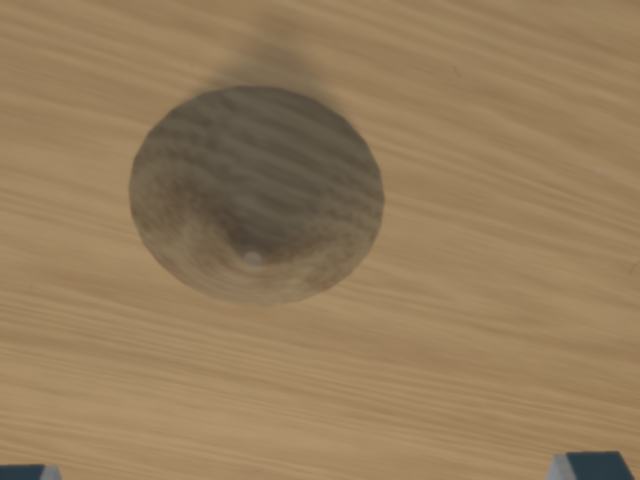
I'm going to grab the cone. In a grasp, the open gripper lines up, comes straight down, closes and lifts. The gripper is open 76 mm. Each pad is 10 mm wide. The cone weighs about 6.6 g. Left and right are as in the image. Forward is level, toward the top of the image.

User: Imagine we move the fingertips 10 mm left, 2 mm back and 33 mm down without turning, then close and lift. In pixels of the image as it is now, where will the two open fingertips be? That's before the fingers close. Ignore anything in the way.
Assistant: (70, 347) and (442, 340)

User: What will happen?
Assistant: The fingers miss it, and close on air.
